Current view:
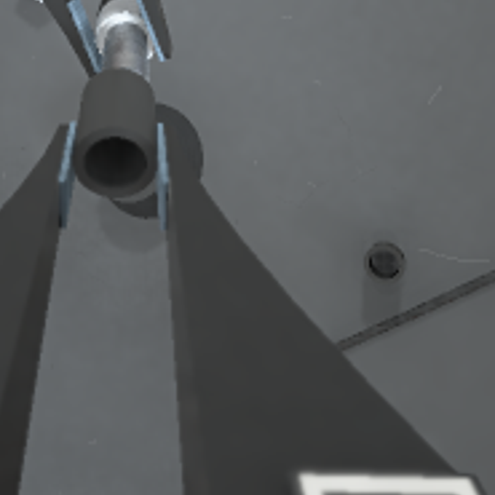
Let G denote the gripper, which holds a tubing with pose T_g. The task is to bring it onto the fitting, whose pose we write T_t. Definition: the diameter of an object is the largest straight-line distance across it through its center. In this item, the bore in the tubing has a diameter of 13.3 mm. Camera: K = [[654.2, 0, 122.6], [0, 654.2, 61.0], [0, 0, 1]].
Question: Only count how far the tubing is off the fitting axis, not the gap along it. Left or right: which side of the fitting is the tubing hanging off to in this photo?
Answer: left
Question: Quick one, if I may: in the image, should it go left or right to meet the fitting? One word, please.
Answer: right
